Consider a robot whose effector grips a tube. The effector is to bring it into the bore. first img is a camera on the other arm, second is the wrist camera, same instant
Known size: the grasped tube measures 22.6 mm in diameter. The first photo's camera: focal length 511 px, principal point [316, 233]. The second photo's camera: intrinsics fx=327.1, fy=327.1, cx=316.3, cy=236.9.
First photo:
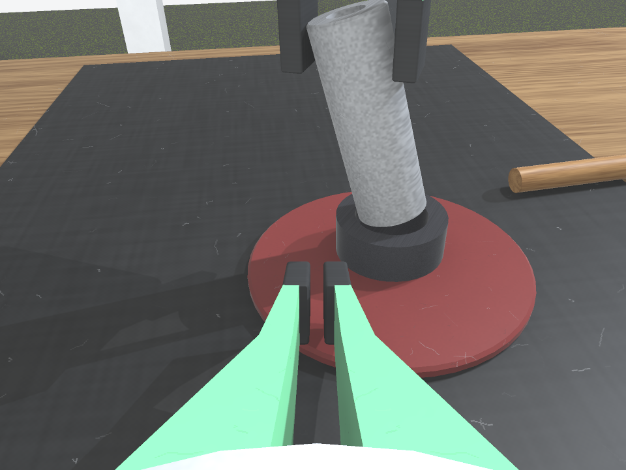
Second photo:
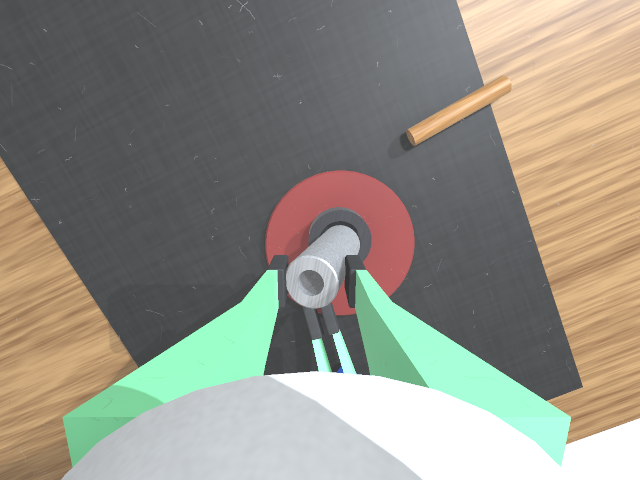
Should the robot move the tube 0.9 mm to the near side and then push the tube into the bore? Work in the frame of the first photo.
Not yet. That move goes the wrong way. Swing the tube's tail end 15.1° right, pivoting on its tip. Move the tube 0.9 mm to the far side. Then slide it straight in.
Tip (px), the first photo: [391, 207]
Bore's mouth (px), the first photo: [391, 214]
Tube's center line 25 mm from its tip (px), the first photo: [375, 138]
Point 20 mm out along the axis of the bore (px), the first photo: [395, 160]
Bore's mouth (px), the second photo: [340, 241]
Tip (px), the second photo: [340, 244]
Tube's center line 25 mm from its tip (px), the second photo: [330, 256]
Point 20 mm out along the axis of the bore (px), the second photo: [342, 250]
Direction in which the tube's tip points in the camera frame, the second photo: [0.26, -0.23, 0.94]
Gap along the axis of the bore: 3.1 mm
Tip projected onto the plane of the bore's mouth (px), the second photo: [340, 243]
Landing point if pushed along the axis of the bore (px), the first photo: [391, 215]

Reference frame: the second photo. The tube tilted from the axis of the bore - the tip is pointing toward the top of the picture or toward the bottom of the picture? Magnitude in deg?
1.1° up
